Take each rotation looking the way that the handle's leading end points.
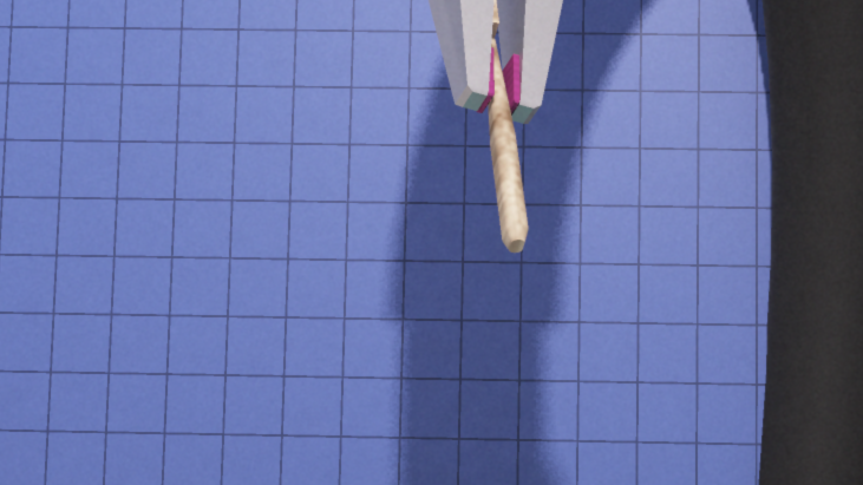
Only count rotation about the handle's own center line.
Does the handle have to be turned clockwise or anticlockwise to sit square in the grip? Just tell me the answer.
Anticlockwise

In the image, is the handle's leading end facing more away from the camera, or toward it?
Toward
